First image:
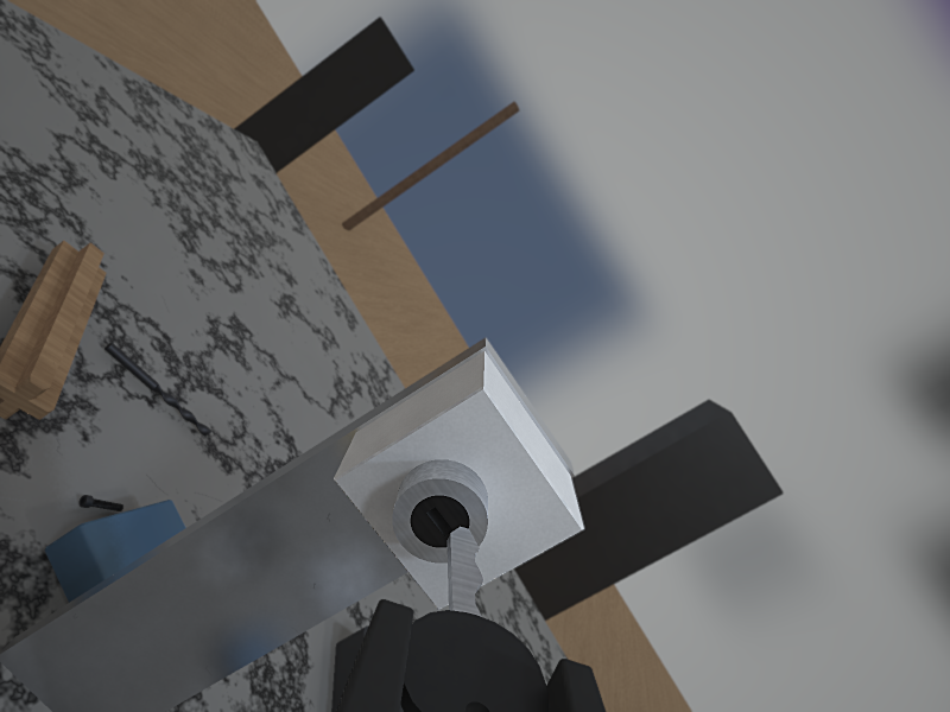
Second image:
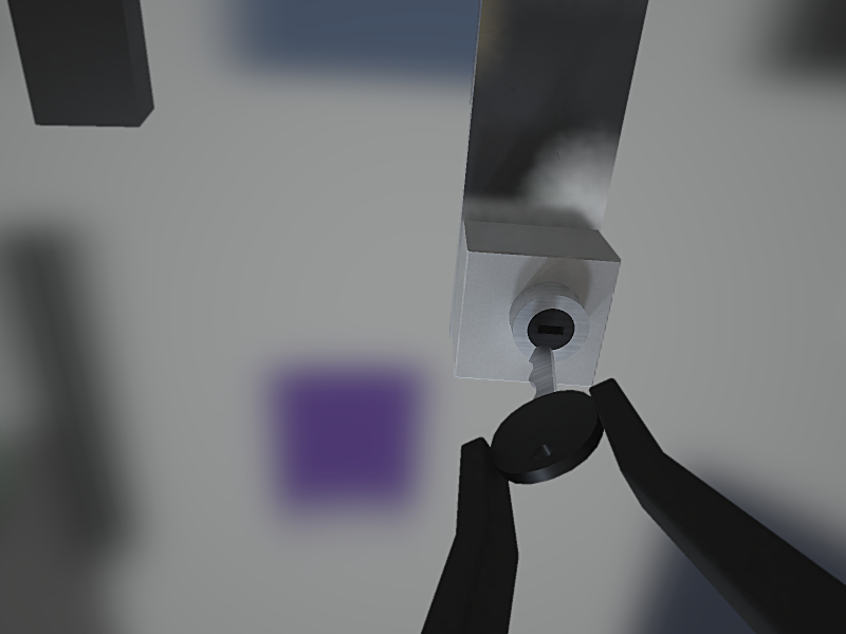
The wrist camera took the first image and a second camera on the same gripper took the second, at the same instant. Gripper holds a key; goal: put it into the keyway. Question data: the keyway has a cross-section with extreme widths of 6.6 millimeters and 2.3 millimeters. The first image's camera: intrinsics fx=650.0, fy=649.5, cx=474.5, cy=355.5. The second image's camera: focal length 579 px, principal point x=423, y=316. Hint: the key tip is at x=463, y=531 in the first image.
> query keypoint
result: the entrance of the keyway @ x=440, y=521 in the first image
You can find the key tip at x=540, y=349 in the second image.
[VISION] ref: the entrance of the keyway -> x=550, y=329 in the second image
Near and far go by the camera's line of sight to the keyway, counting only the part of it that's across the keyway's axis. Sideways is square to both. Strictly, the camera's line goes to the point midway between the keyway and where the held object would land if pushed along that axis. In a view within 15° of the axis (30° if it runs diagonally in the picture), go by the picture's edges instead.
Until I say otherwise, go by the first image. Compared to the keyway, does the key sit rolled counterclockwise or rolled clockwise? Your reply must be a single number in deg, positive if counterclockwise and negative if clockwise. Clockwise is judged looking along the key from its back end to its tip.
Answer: 35

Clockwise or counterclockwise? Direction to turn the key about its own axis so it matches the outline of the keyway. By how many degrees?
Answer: Clockwise, 35°

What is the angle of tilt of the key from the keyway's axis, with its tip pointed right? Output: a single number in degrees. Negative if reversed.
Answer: -5

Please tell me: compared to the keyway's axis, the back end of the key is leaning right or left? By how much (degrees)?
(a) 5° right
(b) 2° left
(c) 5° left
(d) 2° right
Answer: a

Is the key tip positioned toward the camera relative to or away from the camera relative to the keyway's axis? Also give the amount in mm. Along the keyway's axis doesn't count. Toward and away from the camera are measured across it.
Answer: Toward, 1 mm

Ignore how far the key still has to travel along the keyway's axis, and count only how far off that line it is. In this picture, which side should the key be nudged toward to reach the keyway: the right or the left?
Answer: It should be nudged toward the left.

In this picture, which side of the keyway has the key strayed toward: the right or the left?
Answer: It has strayed toward the right.
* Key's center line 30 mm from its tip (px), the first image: x=470, y=652
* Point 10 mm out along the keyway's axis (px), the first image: x=436, y=549
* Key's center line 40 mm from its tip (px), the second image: x=546, y=450
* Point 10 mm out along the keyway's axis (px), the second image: x=557, y=348
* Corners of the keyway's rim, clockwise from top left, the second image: x=538, y=325, x=564, y=326, x=562, y=334, x=537, y=332
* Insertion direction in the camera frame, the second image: [0.03, -0.44, 0.90]
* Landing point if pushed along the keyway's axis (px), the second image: x=538, y=342
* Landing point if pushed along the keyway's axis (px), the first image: x=463, y=521

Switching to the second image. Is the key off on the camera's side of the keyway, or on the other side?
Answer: the other side
